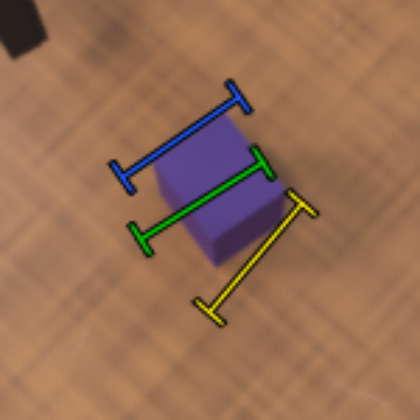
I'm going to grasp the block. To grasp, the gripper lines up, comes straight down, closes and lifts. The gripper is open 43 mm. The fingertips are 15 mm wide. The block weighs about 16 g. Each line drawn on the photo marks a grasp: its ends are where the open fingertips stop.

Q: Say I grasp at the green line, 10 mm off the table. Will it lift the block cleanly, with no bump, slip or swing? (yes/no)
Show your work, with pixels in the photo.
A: Open fingertips: (140, 239) and (262, 162)
Way in: clear.
The fingers overlap it by 13 mm from their tips.
Width at the pads: 25 mm
Once gripped, the pads press on it head-on.
Weight: about 16 g
Center of mass: (220, 192), 1 mm horizontally from the middle of where it's gripped
The pads can hold that.
Answer: yes
